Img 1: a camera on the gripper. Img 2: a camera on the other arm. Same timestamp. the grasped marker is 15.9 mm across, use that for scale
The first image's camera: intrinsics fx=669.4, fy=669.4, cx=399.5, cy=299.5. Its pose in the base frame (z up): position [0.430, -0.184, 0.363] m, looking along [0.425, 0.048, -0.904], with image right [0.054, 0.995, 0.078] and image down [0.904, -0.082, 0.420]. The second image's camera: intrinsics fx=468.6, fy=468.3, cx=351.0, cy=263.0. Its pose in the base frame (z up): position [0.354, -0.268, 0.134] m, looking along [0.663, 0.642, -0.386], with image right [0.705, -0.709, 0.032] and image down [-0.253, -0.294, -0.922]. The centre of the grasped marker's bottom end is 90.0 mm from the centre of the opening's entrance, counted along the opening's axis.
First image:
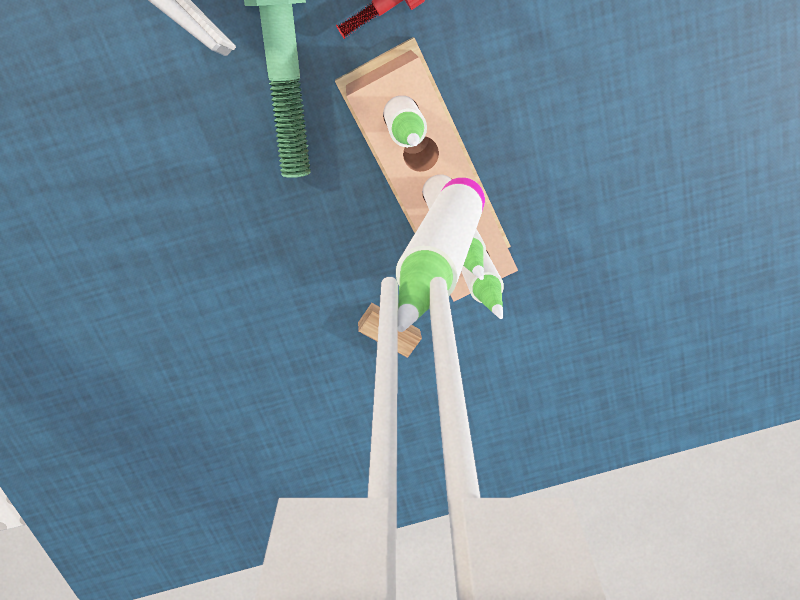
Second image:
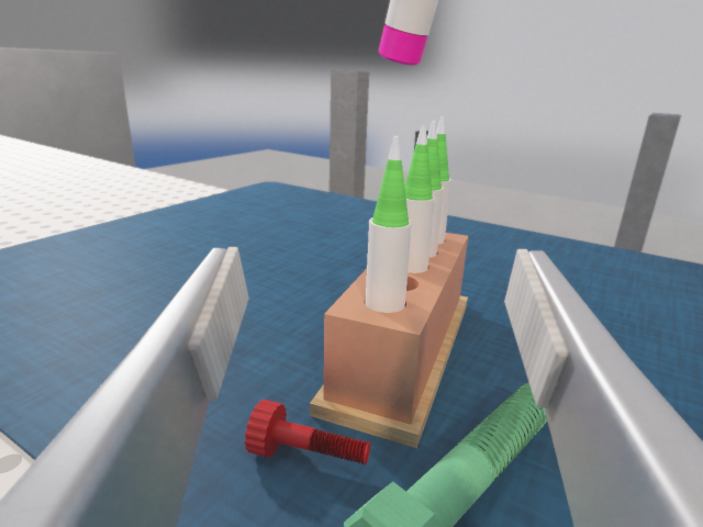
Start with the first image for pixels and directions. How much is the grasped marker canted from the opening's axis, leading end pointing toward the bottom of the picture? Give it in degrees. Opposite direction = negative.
0.7
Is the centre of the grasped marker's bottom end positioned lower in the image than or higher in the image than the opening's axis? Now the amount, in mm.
higher, 4.2 mm
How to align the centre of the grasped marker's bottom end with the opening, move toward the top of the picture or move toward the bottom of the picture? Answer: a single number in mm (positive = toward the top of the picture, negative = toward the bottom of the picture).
-4.2
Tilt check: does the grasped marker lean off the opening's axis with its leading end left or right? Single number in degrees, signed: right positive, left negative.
16.6
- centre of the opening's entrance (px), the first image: [421, 154]
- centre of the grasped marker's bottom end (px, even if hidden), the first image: [462, 198]
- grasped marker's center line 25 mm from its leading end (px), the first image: [452, 219]
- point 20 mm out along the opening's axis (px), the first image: [425, 163]
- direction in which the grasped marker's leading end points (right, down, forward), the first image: [0.21, -0.40, 0.89]
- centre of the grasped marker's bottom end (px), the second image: [399, 59]
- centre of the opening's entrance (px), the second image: [399, 282]
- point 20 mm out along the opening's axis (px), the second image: [402, 239]
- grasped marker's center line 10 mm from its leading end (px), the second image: [406, 29]
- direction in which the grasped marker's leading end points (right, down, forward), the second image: [-0.21, 0.79, 0.57]
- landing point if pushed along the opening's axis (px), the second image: [384, 281]
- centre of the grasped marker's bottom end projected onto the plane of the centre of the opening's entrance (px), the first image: [431, 145]
